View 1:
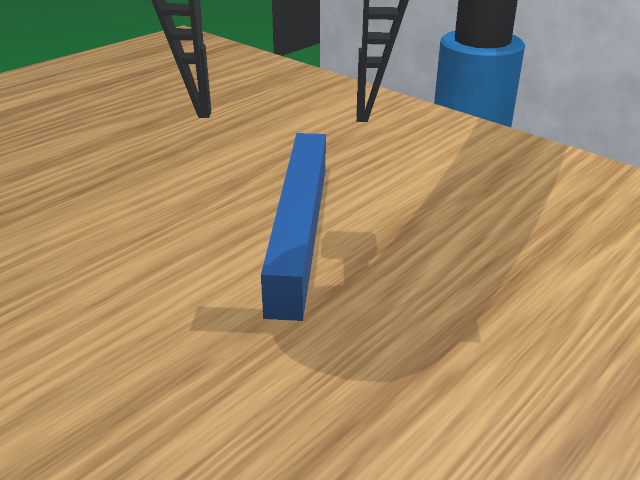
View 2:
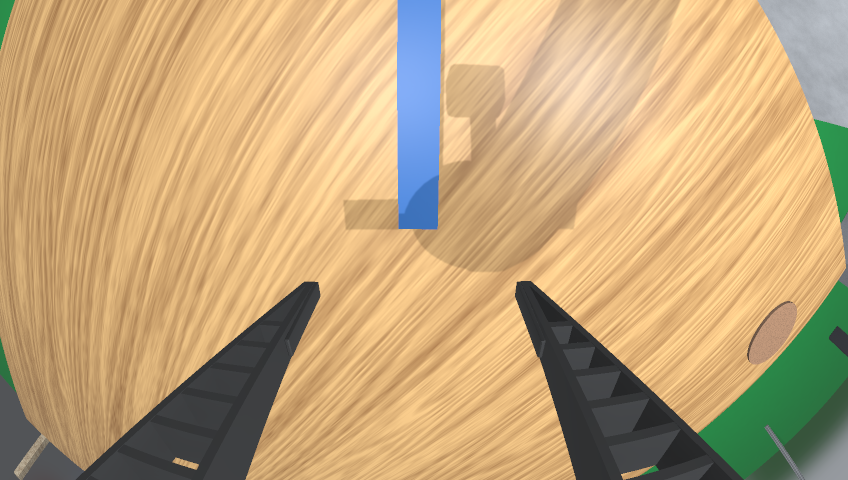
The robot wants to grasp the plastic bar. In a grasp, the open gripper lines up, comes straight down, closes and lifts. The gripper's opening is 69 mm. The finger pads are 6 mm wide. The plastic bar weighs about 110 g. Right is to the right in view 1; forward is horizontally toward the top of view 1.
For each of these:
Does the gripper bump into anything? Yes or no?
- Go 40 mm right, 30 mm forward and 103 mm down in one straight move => Yes
